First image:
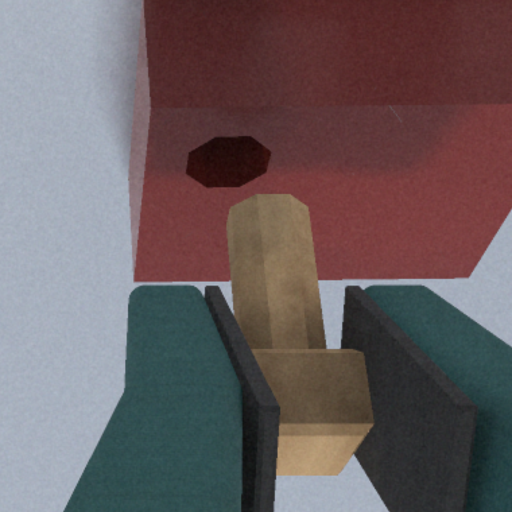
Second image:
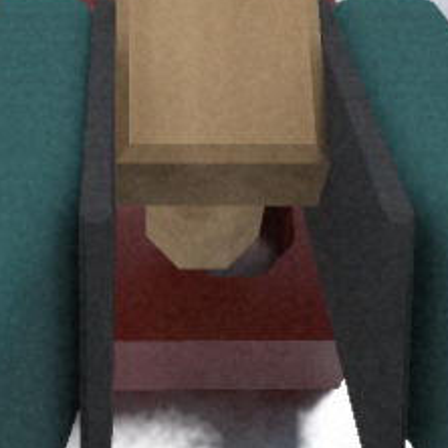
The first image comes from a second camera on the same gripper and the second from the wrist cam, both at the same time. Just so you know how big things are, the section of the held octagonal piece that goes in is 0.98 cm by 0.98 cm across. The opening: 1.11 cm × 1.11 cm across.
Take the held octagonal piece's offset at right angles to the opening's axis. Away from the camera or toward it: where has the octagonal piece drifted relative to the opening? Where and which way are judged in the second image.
Toward it

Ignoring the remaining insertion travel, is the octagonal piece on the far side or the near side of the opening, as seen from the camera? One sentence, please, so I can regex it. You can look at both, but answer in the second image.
It is on the near side.

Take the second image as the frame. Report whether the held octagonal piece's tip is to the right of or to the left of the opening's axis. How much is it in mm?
left, 3.1 mm

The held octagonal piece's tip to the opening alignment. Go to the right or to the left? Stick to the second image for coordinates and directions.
right

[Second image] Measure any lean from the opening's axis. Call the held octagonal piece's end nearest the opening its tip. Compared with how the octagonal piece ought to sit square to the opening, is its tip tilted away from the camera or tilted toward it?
Toward it

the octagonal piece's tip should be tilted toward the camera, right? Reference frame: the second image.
no
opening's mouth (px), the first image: [227, 162]
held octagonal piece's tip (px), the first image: [266, 215]
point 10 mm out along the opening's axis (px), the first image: [234, 223]
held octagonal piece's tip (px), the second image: [201, 213]
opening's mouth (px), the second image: [235, 217]
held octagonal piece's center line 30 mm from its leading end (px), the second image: [218, 71]
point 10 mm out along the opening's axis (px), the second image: [240, 183]
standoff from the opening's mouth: 10.9 mm
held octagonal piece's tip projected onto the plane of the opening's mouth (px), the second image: [198, 248]
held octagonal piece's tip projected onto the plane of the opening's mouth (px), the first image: [257, 148]

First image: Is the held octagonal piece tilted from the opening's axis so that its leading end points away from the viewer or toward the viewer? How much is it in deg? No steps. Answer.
toward, 1.7°

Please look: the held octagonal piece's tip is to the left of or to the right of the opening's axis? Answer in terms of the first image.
right

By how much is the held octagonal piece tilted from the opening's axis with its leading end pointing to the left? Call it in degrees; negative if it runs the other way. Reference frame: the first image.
-1.2
